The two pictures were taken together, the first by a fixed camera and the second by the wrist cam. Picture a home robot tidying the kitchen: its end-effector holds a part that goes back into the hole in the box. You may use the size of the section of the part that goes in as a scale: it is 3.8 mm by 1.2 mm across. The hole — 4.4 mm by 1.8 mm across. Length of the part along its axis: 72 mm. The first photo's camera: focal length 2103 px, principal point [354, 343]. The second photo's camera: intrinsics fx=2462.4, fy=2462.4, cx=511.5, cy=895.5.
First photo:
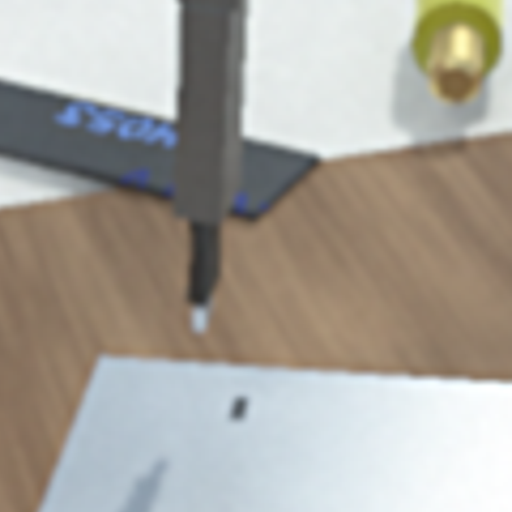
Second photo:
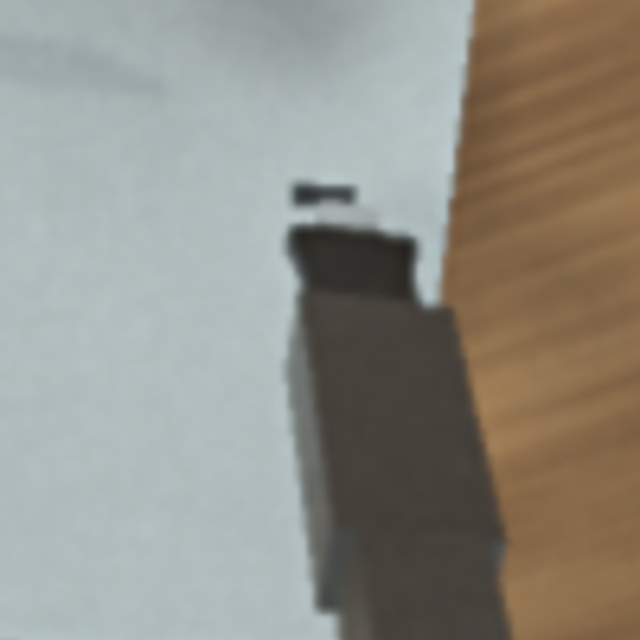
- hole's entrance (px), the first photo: [239, 408]
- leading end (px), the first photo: [202, 323]
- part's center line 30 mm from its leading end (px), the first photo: [211, 71]
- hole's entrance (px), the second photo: [323, 197]
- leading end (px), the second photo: [345, 211]
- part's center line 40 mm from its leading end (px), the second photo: [415, 597]
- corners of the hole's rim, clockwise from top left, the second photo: [291, 182], [358, 186], [355, 212], [289, 207]
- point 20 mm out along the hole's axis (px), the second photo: [351, 338]
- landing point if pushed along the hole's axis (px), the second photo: [331, 141]
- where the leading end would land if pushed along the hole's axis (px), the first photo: [205, 405]
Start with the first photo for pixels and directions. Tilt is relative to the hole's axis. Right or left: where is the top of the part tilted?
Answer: right
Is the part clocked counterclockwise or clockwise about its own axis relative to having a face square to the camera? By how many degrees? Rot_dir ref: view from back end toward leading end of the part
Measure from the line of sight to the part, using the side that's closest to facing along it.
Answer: Unclear from this view: somewhere between 57 degrees clockwise and 6 degrees clockwise. A closer look or another angle would help.
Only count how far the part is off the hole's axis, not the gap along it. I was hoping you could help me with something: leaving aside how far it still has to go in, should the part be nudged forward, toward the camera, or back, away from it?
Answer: forward
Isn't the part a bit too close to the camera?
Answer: No
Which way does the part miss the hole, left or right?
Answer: left
